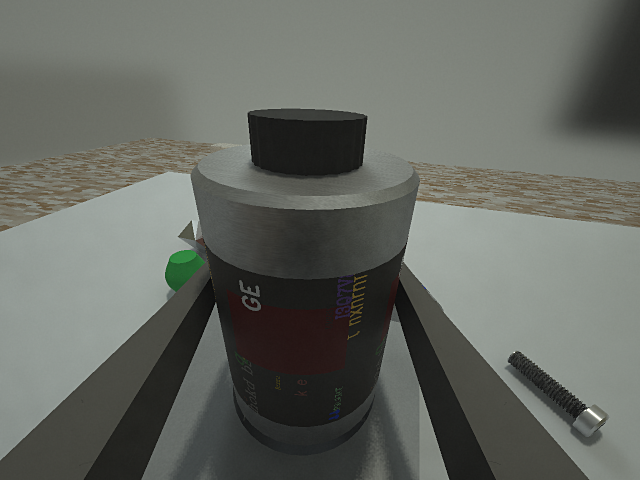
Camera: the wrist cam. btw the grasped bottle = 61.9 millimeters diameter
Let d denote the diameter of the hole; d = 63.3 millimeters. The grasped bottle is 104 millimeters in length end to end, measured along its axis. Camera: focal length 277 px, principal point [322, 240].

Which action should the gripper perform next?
It's lined up and straight, so slide it straight in.

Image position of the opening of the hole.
[305, 374]

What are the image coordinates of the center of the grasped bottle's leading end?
[306, 369]

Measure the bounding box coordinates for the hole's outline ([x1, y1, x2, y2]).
[233, 322, 375, 455]

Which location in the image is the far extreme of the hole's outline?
[305, 322]

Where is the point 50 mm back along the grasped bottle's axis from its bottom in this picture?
[307, 279]

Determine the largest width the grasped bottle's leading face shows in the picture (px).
132 px

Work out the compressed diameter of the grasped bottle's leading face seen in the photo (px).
120 px

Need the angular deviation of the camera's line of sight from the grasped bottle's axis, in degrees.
36°

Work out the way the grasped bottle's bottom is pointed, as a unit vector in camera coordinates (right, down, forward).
[-0.03, 0.87, 0.49]

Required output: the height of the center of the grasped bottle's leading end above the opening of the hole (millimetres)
4.0 mm

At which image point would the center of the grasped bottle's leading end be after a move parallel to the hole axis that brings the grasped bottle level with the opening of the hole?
[306, 374]

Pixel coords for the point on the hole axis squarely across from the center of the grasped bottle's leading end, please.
[305, 368]
